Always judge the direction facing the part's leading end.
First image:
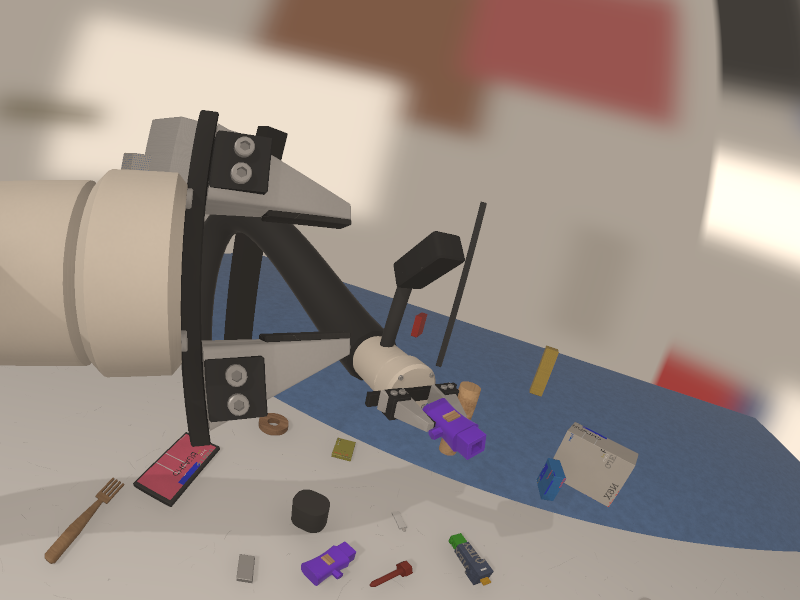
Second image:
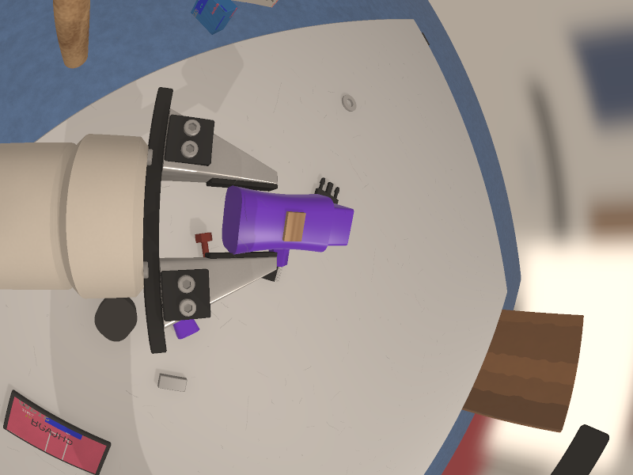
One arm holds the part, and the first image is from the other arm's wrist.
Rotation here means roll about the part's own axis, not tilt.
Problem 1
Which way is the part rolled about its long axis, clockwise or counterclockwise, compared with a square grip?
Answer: counterclockwise

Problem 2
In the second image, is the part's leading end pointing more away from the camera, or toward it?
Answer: away
